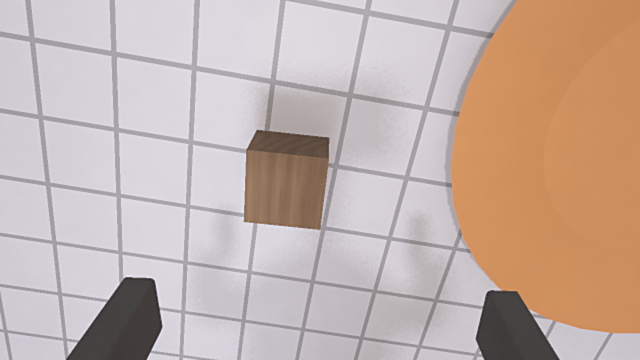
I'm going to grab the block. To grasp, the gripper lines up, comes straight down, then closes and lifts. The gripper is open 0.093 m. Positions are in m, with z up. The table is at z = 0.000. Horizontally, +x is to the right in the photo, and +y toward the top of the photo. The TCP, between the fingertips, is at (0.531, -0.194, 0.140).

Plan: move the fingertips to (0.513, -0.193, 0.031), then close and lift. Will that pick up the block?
Yes.
